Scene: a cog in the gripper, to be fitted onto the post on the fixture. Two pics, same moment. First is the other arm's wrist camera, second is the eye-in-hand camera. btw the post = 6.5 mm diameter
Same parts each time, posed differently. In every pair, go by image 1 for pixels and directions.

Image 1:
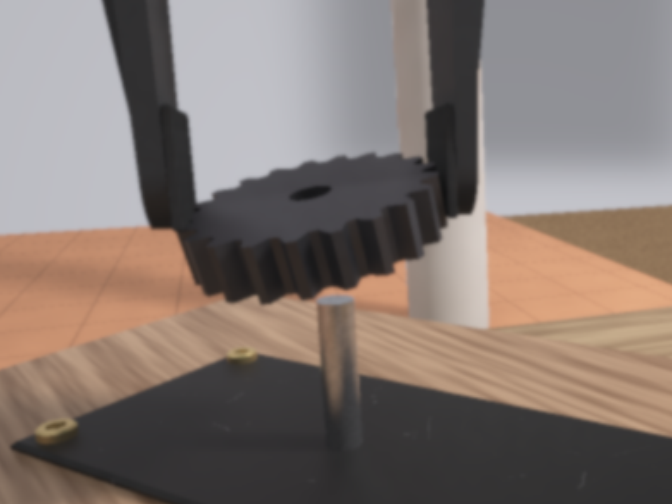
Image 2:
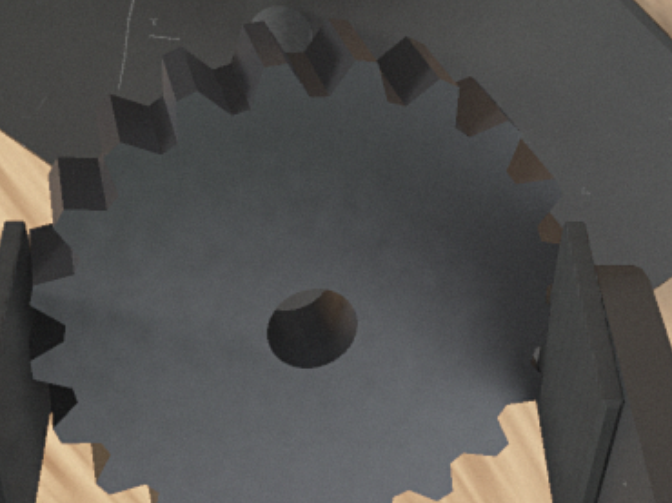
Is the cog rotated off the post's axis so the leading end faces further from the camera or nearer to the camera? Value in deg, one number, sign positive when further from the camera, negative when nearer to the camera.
+9.8
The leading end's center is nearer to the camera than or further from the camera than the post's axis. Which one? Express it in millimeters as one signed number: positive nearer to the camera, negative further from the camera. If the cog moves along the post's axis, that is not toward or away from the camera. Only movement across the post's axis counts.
-2.1
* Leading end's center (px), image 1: [324, 243]

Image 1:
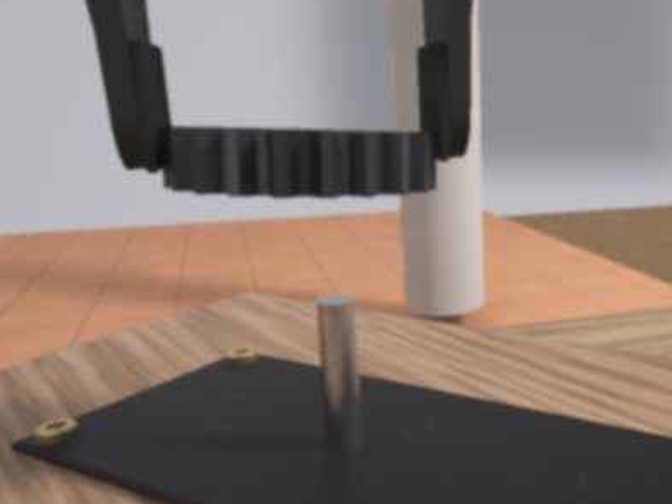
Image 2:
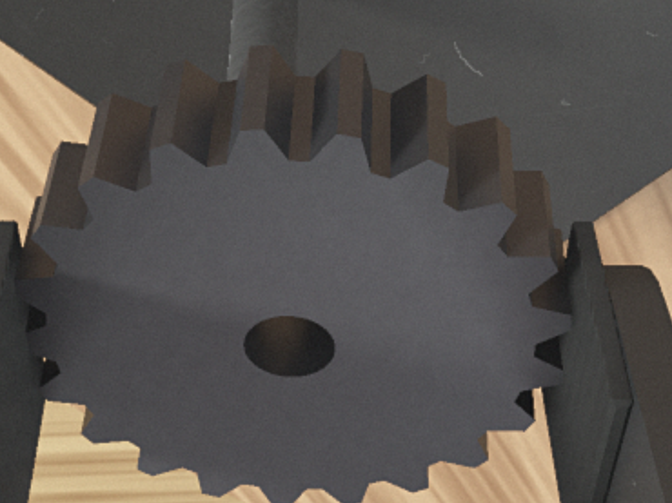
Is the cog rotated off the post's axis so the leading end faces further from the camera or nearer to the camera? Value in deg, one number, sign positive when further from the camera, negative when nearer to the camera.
-1.9
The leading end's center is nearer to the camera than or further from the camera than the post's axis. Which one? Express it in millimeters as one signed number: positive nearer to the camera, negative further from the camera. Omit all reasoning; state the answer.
-1.1
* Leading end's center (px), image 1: [306, 186]

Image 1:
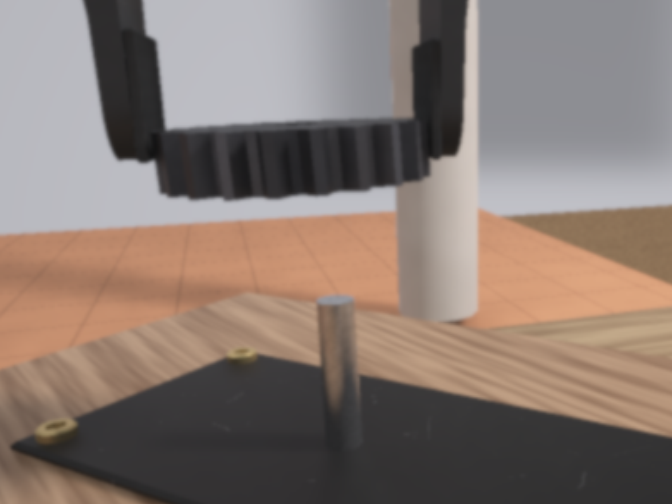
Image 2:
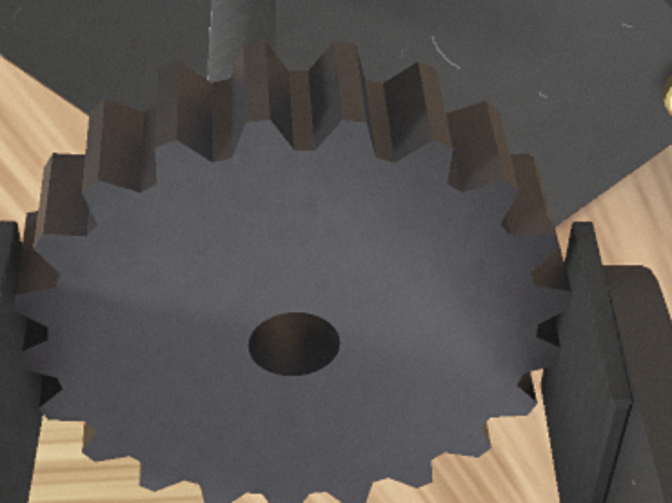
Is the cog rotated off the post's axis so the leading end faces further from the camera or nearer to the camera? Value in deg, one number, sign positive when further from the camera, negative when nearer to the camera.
0.0
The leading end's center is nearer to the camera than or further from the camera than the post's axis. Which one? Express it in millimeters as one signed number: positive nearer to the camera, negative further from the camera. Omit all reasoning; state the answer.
-1.8
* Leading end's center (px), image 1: [301, 181]

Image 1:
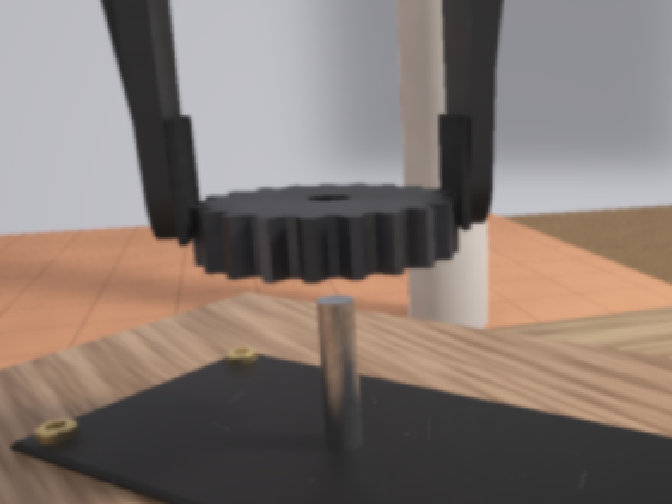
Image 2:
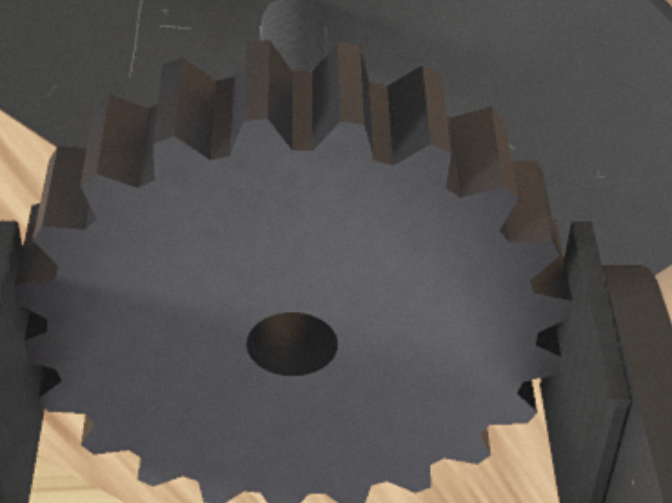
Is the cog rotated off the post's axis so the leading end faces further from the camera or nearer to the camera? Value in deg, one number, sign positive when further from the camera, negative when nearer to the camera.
0.0
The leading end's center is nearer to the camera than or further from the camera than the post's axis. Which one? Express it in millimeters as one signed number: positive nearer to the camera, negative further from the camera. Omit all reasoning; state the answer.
0.0
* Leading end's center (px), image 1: [332, 252]

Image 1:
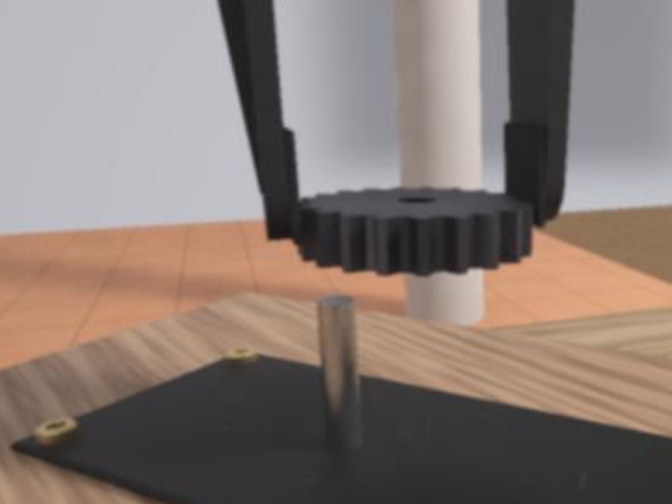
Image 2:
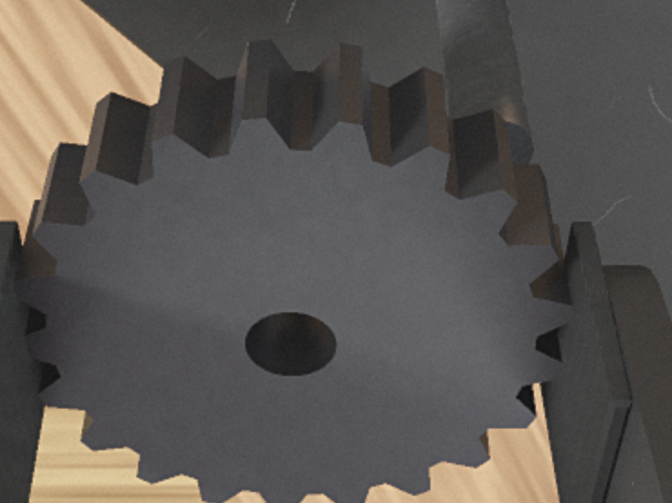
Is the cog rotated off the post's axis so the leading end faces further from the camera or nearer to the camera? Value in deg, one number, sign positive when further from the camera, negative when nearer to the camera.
-0.1
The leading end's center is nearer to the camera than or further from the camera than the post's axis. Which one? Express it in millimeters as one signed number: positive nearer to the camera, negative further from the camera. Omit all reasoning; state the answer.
-9.4
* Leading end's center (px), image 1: [417, 249]
